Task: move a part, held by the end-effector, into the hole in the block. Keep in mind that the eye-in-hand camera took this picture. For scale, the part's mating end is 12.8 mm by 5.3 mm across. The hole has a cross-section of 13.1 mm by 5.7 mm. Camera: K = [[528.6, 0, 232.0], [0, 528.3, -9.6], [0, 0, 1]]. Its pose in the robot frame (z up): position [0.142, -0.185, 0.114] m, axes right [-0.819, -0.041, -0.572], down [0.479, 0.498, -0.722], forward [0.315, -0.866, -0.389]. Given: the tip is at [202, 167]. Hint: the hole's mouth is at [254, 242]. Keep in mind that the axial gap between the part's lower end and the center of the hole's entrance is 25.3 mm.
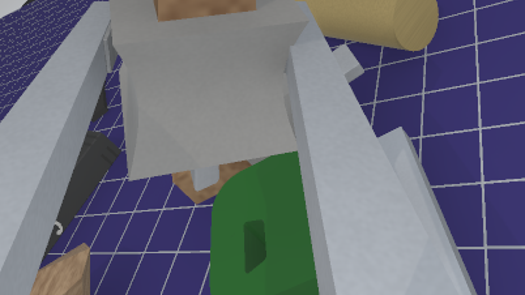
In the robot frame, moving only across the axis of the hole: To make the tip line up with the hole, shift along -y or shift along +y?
+y
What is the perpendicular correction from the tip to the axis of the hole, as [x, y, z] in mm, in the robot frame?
[3.8, 1.0, 0.0]
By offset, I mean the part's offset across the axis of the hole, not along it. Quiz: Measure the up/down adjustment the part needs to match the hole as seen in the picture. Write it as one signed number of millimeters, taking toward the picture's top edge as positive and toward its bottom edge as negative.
-4 mm
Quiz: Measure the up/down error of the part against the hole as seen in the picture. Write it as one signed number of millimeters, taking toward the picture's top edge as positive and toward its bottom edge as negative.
+4 mm
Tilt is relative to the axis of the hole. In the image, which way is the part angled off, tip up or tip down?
Tip down
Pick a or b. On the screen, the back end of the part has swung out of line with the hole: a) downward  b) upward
b
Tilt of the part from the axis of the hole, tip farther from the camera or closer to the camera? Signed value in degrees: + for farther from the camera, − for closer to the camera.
20
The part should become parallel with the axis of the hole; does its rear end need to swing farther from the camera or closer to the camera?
Farther
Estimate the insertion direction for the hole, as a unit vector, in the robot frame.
[0.00, 0.00, -1.00]
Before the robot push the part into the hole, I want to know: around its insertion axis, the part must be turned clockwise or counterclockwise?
Clockwise
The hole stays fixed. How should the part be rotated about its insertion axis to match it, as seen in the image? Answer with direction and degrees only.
clockwise 14 degrees
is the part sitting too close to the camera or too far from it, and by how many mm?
too close to the camera, 2 mm
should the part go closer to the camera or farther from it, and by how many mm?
farther from the camera, 2 mm
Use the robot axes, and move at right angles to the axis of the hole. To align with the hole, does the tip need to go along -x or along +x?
+x
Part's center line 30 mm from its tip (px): [198, 44]
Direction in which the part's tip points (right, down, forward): [0.00, 0.90, 0.44]
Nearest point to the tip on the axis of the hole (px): [187, 177]
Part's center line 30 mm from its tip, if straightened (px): [106, 71]
